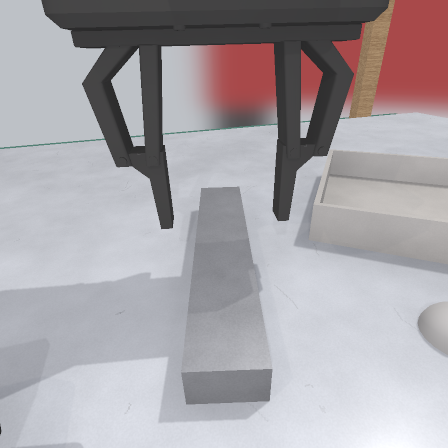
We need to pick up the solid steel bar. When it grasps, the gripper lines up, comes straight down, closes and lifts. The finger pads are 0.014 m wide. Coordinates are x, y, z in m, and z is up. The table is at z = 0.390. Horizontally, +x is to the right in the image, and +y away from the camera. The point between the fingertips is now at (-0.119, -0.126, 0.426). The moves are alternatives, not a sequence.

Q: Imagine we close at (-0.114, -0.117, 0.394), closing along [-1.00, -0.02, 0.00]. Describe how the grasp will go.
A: It's held firmly, and lifts cleanly.

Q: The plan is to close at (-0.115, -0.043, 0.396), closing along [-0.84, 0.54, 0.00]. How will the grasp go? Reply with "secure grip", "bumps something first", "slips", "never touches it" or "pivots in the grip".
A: slips

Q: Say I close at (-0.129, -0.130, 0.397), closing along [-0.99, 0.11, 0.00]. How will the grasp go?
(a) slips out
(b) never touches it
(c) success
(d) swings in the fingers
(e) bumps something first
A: c

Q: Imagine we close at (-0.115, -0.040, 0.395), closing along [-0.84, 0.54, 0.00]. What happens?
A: It slips out as the fingers close.

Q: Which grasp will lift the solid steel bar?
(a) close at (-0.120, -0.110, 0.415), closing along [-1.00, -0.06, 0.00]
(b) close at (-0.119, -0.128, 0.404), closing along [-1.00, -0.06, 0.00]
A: (b)

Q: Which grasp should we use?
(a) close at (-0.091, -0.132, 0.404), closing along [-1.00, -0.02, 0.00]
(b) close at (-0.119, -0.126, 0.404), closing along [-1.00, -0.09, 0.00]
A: (b)

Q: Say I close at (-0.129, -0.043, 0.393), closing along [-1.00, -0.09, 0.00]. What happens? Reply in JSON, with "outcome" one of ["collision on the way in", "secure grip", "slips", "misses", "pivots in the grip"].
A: {"outcome": "pivots in the grip"}

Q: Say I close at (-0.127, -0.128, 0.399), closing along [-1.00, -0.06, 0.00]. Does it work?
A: Yes.

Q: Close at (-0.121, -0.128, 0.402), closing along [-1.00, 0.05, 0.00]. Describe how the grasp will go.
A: It's held firmly, and lifts cleanly.
